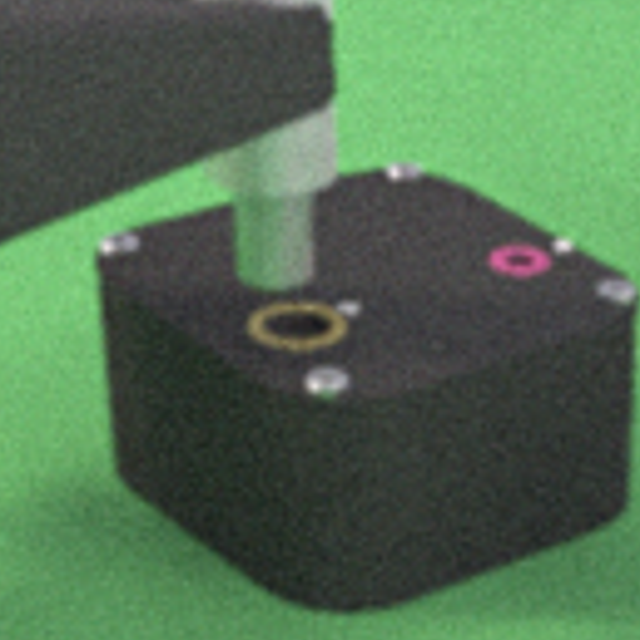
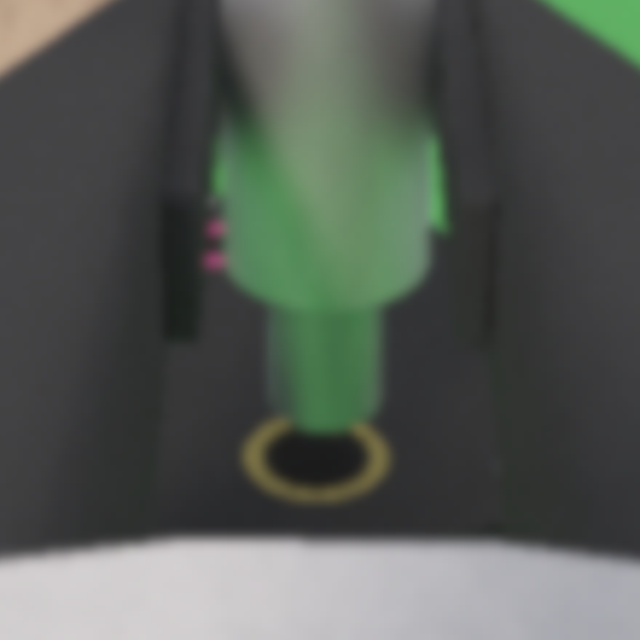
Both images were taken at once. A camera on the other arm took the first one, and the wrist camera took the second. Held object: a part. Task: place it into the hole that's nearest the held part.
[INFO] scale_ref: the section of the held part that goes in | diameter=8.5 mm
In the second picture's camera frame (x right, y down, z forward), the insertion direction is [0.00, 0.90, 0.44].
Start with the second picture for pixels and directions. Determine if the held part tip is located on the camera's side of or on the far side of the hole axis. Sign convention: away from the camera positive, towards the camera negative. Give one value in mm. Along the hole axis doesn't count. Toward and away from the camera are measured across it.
-3

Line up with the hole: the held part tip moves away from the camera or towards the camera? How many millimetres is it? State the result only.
3 mm away

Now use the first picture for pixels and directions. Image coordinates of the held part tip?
(276, 281)

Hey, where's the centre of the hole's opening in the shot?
(298, 325)

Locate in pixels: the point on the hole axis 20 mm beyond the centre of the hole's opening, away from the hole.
(291, 166)

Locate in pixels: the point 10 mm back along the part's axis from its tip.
(271, 201)

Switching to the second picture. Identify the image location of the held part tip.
(324, 410)

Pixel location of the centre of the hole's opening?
(316, 456)

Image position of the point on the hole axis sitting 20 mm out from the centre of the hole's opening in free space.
(318, 238)

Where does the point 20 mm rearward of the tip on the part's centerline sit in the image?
(326, 183)

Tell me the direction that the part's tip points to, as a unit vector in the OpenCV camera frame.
[0.00, 0.90, 0.44]

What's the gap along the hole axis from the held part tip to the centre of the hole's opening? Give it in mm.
6 mm

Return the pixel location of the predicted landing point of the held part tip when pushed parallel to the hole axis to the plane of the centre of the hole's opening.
(323, 476)

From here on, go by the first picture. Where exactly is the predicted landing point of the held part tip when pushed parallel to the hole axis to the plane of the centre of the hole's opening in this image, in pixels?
(278, 330)
